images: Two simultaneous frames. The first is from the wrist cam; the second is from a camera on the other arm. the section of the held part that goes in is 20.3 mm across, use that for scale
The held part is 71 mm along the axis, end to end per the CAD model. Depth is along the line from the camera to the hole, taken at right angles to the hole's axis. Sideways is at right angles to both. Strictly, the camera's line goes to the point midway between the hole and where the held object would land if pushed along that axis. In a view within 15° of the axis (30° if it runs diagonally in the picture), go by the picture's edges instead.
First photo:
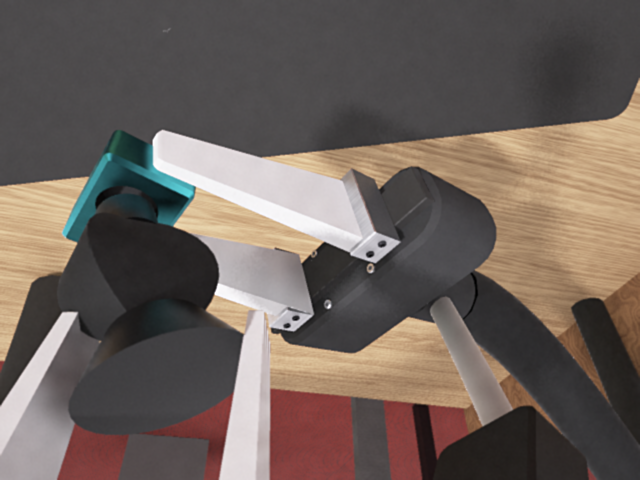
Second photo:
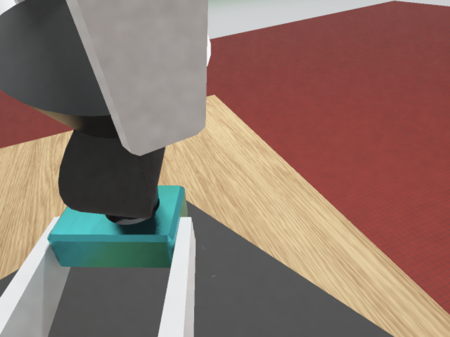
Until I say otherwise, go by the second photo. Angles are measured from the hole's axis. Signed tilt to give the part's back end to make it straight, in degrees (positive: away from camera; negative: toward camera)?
+21°

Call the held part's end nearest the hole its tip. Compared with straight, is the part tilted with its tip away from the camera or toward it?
It's tilted with its tip away from the camera.

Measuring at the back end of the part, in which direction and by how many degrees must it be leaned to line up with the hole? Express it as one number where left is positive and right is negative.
+2°

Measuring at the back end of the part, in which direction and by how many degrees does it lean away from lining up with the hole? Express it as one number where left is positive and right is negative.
-2°

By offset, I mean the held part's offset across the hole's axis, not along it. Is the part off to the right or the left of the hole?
It's off to the right.

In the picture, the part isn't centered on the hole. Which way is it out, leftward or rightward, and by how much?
Rightward, 0.7 mm
